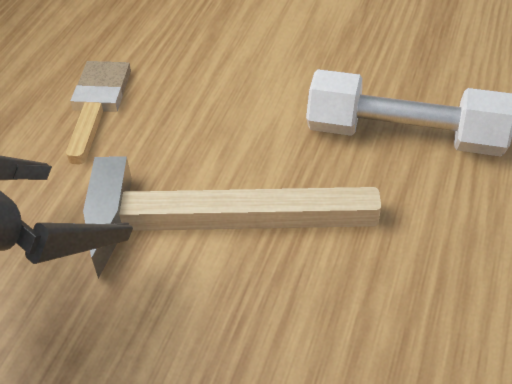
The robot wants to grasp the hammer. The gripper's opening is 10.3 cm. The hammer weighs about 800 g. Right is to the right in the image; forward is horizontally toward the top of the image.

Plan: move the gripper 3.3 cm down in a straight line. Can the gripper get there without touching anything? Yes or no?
Yes
